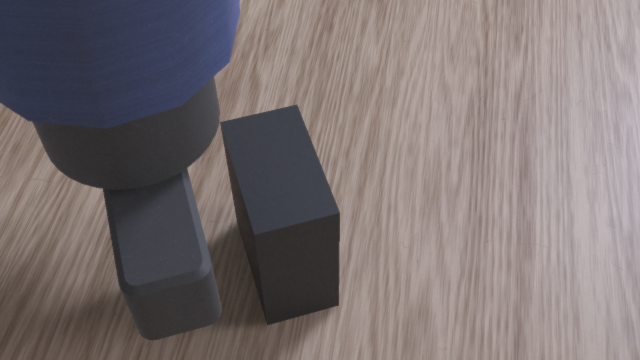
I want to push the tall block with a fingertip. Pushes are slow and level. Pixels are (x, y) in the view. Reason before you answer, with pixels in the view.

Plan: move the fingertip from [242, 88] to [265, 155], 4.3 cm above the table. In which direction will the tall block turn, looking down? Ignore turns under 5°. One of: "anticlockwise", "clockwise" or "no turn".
Center of mass: [281, 217]
The line of the push goes through the center of mass.
That leaves almost no lever to turn it.
Answer: no turn
